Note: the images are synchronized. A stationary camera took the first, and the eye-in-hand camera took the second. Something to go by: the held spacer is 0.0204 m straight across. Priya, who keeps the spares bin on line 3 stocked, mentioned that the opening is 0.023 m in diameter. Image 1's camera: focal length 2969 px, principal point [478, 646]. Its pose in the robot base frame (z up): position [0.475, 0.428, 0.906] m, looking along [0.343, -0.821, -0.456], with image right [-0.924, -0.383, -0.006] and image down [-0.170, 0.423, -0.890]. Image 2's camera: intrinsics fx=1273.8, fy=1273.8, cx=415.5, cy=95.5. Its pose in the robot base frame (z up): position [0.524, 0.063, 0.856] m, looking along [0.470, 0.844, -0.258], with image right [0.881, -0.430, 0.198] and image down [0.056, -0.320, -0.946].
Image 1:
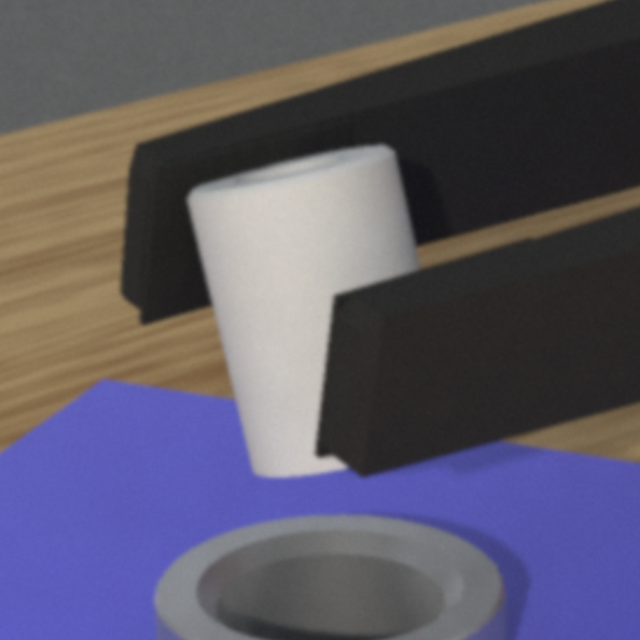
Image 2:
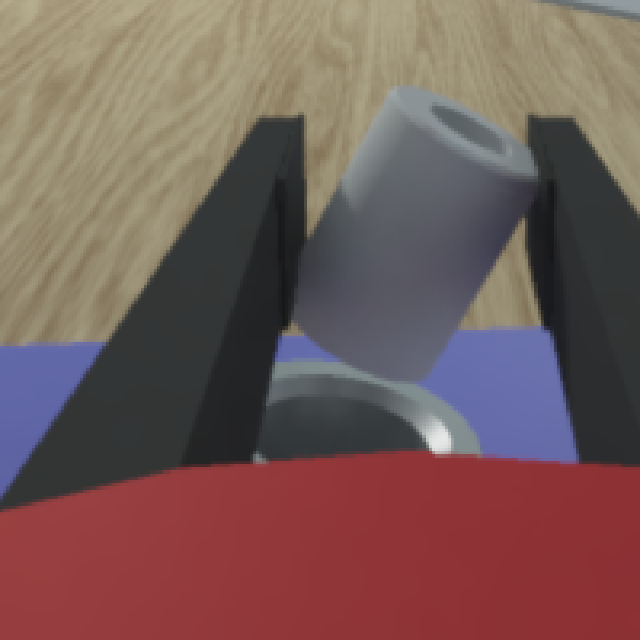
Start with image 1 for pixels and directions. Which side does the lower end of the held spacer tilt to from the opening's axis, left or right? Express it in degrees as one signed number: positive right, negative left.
11.2
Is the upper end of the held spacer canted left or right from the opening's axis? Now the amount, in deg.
left, 11.2°
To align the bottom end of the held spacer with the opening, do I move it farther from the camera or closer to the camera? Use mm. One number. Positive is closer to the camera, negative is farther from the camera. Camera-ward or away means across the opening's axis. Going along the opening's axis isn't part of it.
0.6
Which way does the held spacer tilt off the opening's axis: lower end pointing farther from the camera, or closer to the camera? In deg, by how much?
closer, 13.1°
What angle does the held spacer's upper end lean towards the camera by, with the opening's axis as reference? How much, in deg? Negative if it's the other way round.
-13.1
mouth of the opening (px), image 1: [329, 585]
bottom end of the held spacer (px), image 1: [354, 447]
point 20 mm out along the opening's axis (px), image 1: [324, 401]
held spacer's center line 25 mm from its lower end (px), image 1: [296, 198]
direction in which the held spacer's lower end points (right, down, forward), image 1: [0.21, 0.95, 0.25]
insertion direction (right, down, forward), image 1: [0.01, 0.89, 0.46]
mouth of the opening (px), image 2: [345, 429]
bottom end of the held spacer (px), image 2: [356, 328]
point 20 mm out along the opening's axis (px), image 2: [376, 282]
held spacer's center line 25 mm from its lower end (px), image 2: [458, 151]
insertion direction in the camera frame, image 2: [-0.20, 0.95, 0.26]
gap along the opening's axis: 14.8 mm
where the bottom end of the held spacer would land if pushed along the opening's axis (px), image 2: [333, 438]
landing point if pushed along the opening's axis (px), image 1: [357, 582]
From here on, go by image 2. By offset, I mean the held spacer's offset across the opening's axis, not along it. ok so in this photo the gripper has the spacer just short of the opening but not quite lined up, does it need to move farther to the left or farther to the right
farther to the right
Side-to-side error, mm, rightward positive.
-1.2 mm
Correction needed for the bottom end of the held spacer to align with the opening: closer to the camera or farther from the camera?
farther
